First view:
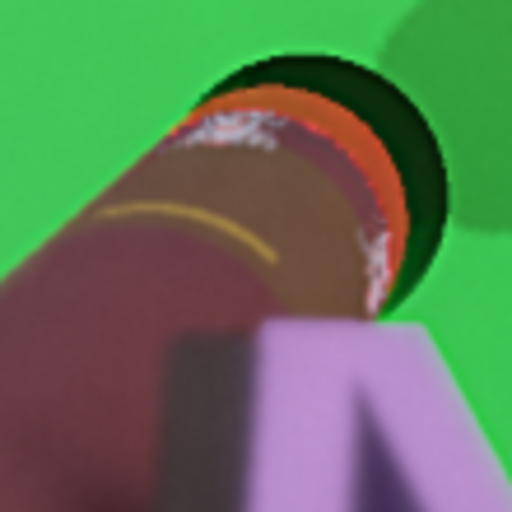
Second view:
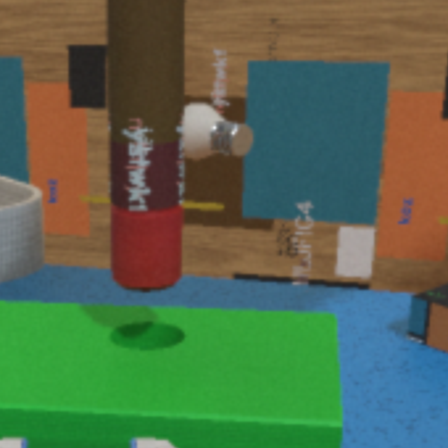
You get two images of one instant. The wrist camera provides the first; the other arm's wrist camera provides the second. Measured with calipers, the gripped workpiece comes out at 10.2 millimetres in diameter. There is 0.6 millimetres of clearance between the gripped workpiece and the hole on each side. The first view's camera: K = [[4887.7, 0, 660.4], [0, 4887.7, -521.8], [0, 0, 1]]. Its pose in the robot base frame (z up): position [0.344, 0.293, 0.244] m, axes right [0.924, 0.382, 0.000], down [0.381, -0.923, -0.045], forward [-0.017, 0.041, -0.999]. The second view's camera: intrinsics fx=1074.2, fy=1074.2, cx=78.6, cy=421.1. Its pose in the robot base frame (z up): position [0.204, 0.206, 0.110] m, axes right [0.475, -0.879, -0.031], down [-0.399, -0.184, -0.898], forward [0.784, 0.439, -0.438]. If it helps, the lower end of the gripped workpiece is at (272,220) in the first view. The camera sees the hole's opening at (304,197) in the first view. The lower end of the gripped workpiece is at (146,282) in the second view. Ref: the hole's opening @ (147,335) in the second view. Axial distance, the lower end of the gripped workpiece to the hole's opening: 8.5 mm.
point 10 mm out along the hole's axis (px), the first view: (284,225)
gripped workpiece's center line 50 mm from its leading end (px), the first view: (126,416)
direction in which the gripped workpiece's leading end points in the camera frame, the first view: [0.00, 0.04, 1.00]
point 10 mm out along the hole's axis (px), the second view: (146,271)
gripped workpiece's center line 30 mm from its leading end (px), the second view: (145,66)
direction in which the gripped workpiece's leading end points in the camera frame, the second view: [0.03, 0.90, 0.44]
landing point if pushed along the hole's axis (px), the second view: (146,337)
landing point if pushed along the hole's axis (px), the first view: (289,197)
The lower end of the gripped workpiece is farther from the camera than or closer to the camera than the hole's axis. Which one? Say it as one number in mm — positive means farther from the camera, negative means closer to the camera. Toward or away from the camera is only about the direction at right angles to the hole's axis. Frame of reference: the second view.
-0.6
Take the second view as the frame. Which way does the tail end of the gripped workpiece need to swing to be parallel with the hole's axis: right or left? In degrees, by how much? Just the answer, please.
0.0°
